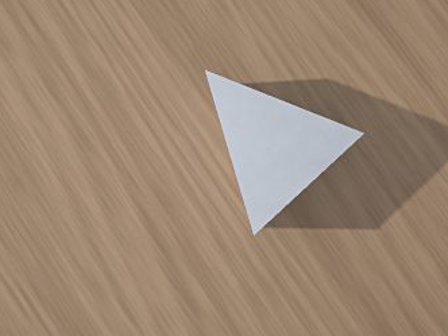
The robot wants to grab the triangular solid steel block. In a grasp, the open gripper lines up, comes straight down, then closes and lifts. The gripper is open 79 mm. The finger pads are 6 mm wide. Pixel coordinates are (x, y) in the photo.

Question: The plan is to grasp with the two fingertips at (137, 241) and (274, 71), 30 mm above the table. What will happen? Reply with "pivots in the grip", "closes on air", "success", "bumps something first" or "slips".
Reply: closes on air
